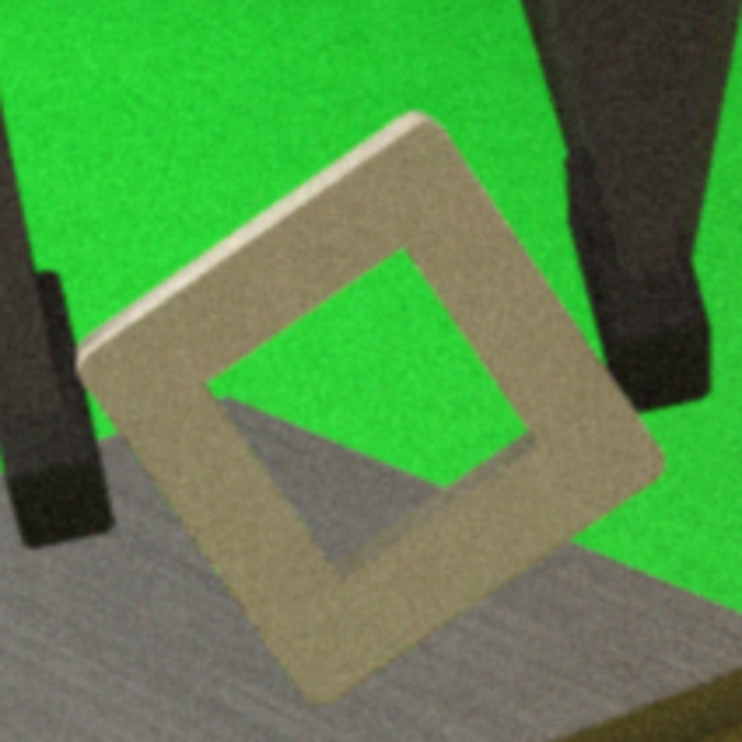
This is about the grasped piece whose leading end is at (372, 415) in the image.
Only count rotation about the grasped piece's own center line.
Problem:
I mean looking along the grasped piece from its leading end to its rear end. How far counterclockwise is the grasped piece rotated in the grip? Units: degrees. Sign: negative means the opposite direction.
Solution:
+22
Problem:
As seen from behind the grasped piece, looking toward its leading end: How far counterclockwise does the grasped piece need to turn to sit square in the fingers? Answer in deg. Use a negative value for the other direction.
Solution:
+22
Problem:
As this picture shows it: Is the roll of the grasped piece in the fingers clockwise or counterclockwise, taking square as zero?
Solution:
Counterclockwise
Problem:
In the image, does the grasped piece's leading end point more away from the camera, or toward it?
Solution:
Toward
